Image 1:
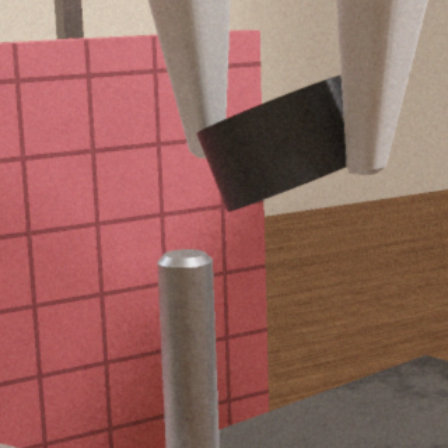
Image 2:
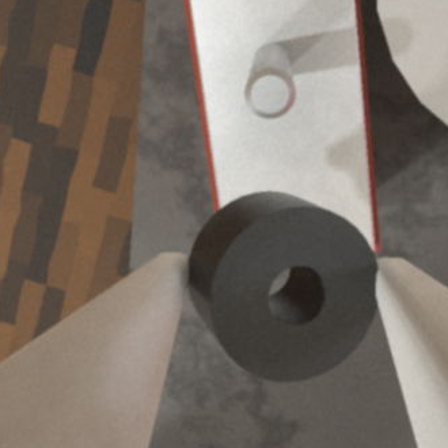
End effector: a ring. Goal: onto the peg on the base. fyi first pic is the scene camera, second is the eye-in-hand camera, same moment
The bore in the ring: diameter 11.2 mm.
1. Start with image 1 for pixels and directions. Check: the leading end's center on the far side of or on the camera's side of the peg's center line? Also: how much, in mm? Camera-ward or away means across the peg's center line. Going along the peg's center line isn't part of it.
Far side, 25.7 mm

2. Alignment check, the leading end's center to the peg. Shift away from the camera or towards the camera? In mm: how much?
Towards, 25.7 mm

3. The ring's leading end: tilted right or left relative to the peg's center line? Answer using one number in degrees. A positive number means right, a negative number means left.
20

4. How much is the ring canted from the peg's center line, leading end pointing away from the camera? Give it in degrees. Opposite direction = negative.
-9

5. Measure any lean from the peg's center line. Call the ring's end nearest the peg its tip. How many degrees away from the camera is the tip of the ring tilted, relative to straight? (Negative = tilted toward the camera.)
-9°
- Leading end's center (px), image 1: (301, 183)
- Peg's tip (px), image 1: (184, 253)
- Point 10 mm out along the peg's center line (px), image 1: (182, 201)
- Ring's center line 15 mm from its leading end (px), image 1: (274, 115)
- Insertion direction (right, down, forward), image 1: [0.02, 0.96, 0.27]
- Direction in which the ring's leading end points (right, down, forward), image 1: [0.37, 0.92, 0.11]
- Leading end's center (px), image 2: (264, 269)
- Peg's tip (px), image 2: (270, 94)
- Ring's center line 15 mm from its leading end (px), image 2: (292, 291)
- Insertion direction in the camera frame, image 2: [0.11, -0.27, 0.96]
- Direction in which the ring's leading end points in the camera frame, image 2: [-0.25, -0.15, 0.96]
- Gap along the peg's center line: 8.5 mm
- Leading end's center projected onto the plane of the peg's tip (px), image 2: (264, 254)
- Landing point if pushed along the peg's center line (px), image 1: (301, 223)

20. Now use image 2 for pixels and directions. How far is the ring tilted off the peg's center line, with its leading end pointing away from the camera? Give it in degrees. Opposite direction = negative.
7

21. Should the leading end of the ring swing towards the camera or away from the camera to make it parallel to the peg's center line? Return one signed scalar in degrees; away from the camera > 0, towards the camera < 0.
-7
